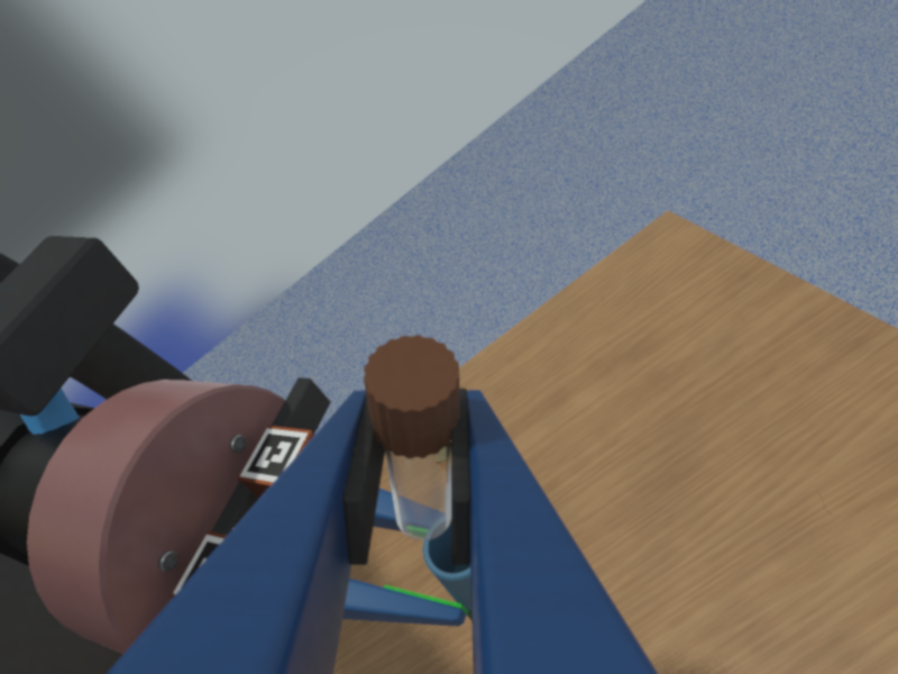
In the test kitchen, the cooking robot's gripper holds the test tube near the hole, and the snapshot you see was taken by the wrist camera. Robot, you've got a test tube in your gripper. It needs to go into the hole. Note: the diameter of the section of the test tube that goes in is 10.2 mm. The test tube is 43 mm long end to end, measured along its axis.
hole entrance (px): (455, 544)
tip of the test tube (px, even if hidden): (424, 516)
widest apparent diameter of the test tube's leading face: 50 px
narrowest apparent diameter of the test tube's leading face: 46 px
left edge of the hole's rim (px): (428, 547)
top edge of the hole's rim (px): (454, 517)
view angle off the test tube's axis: 25.1 degrees

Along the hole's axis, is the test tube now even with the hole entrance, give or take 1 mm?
no
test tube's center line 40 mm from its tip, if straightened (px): (338, 395)
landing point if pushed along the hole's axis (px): (444, 544)

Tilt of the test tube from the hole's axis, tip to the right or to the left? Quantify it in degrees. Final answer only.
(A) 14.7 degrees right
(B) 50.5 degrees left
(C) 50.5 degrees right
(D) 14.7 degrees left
D
